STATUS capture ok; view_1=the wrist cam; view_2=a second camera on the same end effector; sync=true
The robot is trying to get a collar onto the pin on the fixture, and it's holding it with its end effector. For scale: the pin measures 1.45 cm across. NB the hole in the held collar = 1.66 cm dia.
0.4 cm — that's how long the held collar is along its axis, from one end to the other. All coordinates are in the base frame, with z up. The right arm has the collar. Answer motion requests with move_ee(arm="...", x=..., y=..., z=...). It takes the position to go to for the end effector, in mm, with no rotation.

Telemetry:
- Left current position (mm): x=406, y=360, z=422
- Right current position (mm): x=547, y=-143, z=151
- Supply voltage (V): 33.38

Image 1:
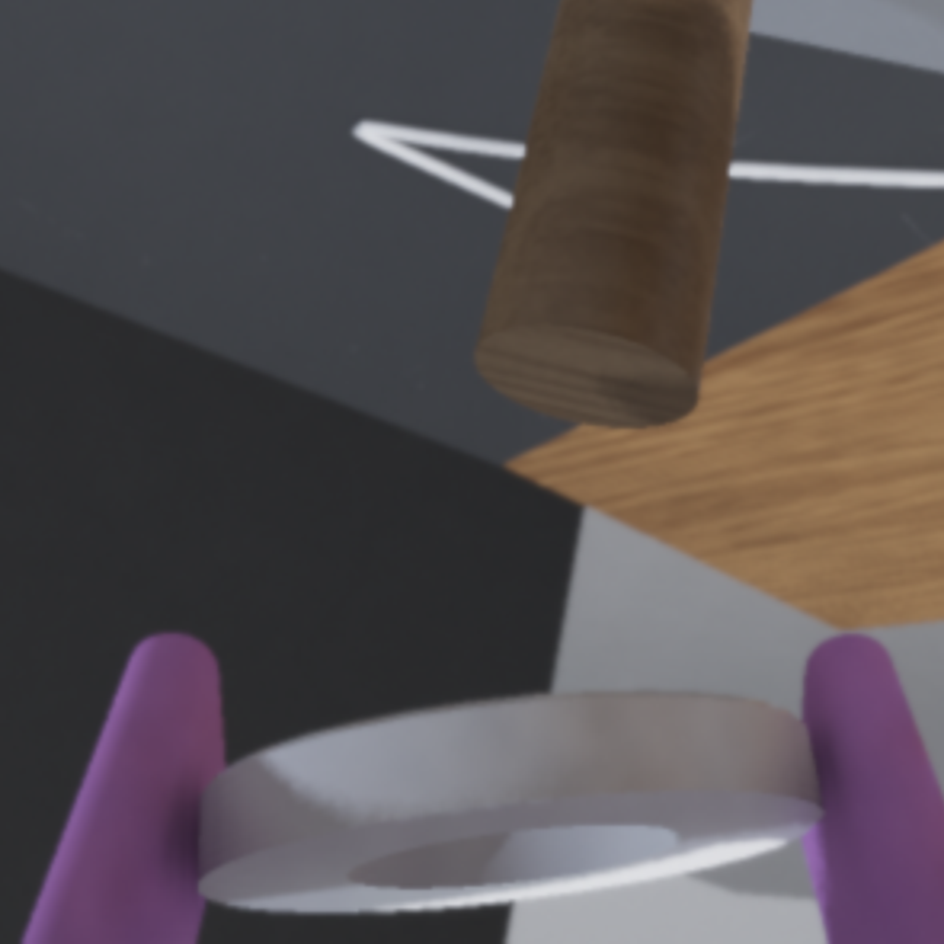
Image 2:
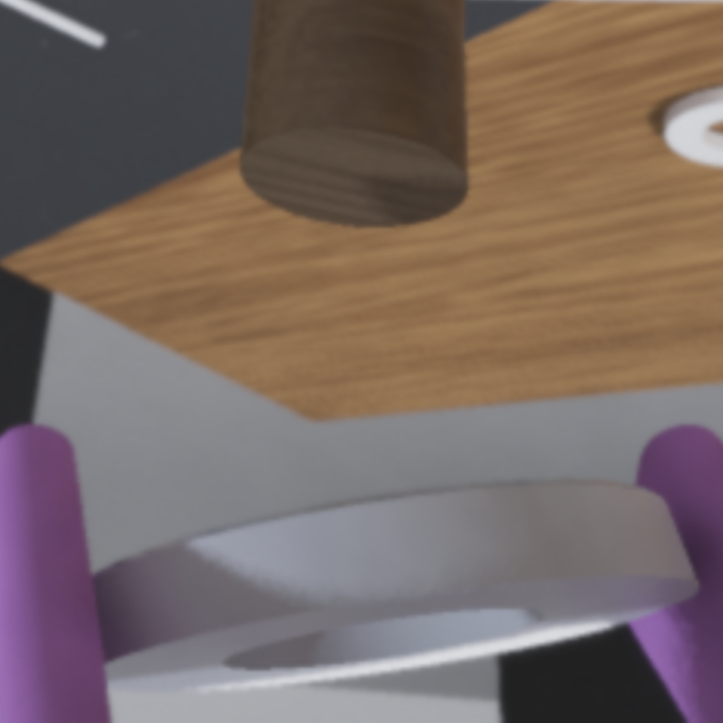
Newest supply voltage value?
33.38 V
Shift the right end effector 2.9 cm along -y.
move_ee(arm="right", x=547, y=-172, z=151)
